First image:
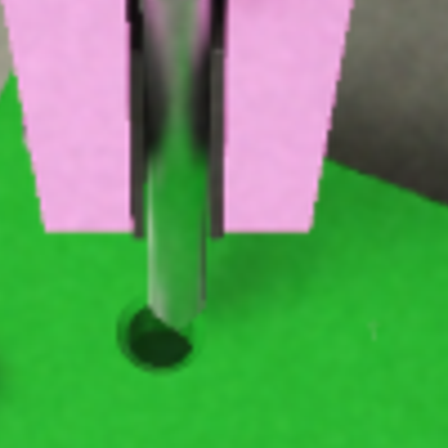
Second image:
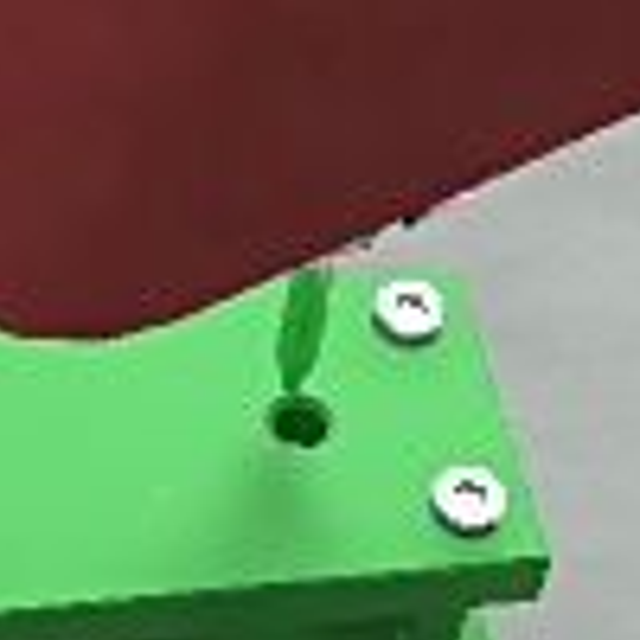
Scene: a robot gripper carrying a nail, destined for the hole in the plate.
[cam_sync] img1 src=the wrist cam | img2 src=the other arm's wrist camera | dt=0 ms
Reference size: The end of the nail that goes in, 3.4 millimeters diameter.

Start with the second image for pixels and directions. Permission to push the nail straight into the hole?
No. Shift the nail 1 mm right. Then push it straight in.
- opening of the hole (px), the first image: (161,331)
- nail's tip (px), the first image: (177,327)
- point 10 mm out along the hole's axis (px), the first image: (160,273)
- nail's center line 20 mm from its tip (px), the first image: (177,202)
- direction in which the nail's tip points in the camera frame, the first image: [0.00, 0.37, 0.93]
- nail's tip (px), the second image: (288,397)
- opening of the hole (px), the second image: (299,421)
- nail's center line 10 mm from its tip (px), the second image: (305,310)
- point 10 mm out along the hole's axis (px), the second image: (317,336)
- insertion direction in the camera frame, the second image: [-0.11, 0.55, 0.83]
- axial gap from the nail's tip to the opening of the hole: 3 mm
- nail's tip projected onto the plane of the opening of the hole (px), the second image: (283,420)
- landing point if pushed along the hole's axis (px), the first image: (177,342)
